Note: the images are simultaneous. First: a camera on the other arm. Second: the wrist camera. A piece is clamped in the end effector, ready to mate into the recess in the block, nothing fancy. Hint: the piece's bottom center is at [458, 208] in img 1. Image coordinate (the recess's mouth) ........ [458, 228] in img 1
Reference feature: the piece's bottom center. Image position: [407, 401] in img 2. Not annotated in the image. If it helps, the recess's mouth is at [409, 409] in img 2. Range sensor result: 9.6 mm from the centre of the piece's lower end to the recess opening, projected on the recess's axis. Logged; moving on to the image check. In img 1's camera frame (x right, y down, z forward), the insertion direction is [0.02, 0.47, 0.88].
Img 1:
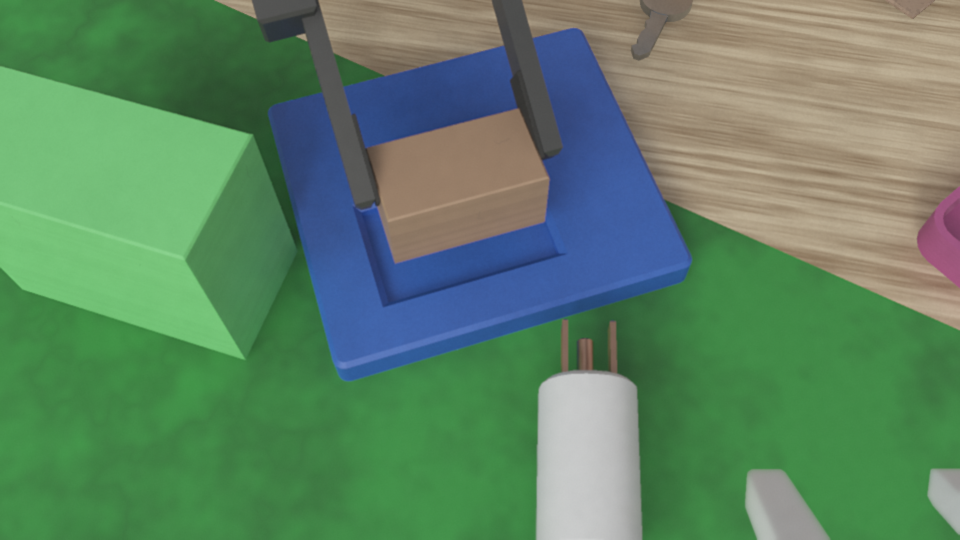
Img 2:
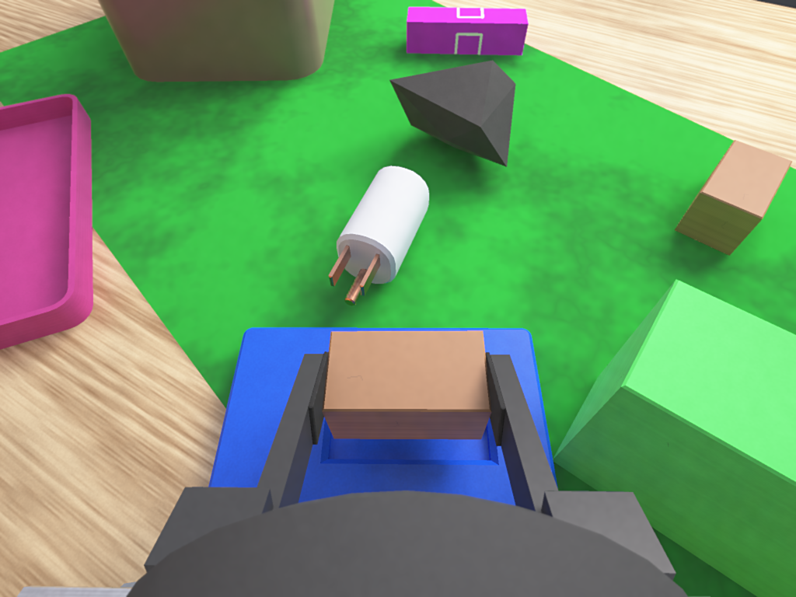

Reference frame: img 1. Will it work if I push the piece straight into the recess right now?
Yes. It's lined up and straight, so push it straight in.
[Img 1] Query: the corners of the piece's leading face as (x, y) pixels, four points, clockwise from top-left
[375, 195], [516, 157], [542, 221], [396, 262]
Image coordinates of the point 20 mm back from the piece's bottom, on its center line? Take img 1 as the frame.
[456, 169]
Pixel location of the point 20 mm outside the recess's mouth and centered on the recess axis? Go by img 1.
[455, 192]
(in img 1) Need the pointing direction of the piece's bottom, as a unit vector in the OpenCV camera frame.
[0.00, 0.47, 0.88]
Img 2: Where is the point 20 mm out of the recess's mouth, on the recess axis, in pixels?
[409, 384]
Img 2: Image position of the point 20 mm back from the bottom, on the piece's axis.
[406, 374]
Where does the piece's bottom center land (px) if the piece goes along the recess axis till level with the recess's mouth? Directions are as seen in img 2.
[407, 412]
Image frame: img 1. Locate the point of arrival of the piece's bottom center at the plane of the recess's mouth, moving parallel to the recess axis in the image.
[459, 225]
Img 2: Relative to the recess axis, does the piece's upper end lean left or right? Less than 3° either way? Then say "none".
none
